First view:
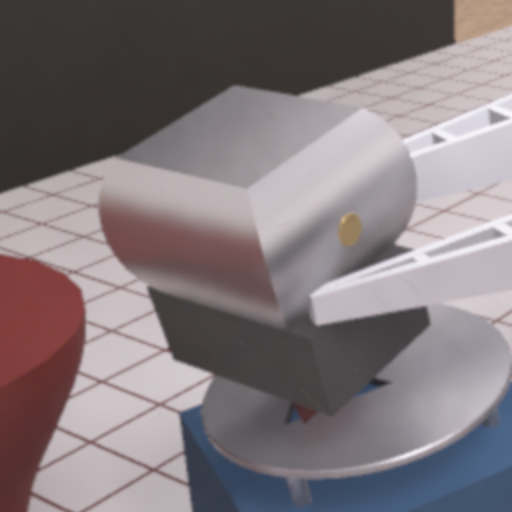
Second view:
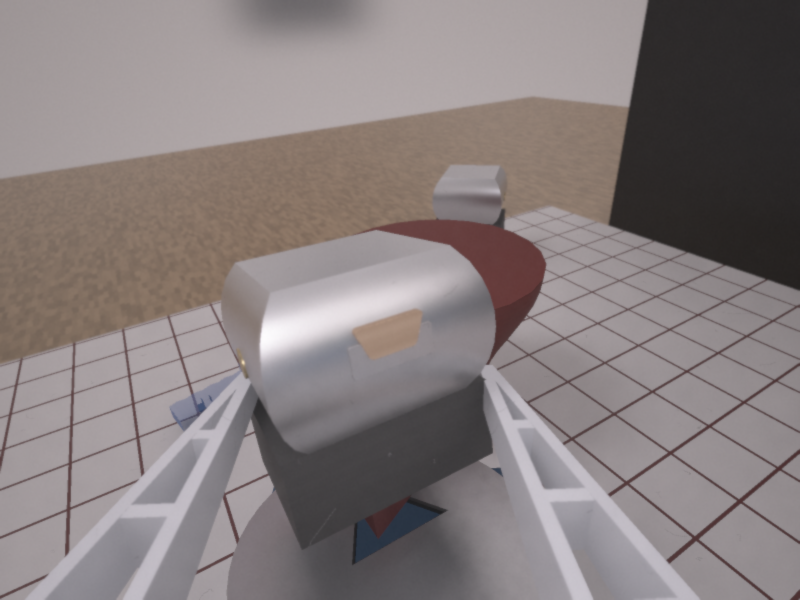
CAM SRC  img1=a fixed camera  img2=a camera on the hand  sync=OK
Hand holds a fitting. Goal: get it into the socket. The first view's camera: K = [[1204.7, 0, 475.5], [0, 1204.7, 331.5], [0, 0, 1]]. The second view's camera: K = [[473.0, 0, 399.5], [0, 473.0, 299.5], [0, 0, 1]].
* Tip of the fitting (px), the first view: (315, 389)
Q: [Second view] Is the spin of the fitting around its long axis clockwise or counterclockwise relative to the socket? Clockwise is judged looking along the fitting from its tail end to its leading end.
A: Counterclockwise
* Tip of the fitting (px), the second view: (381, 501)
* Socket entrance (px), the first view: (326, 388)
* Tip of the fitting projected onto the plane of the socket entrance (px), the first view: (316, 395)
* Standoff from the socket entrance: 1.8 mm
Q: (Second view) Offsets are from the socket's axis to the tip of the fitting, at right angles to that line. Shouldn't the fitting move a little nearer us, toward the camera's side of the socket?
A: Yes
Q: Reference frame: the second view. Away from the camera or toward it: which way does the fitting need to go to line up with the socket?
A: toward
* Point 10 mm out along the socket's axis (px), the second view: (383, 489)
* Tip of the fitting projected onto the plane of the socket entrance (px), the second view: (381, 506)
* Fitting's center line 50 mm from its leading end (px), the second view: (354, 357)
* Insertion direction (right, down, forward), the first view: [0.13, 0.86, 0.49]
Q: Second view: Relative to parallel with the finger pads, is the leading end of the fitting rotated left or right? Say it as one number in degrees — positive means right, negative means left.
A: 7
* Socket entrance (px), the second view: (386, 514)
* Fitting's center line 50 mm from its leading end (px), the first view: (270, 238)
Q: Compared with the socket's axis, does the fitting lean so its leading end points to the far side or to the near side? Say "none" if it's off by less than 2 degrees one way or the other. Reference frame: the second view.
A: Near side
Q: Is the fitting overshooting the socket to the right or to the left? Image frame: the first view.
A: left
